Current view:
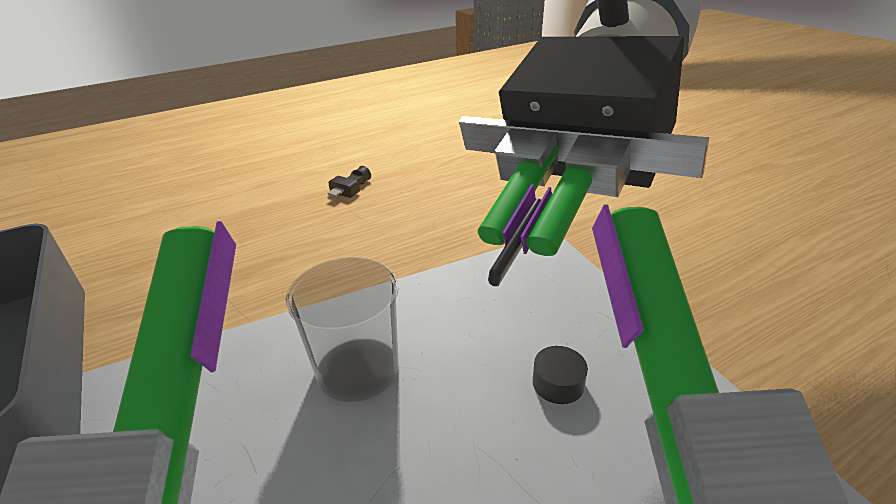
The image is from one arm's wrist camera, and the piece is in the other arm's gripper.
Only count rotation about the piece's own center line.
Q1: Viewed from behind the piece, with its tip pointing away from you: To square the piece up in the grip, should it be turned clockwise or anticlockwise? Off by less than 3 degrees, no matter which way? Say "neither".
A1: Clockwise
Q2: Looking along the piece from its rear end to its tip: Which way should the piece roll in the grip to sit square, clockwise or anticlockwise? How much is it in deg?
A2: Clockwise, 17 degrees
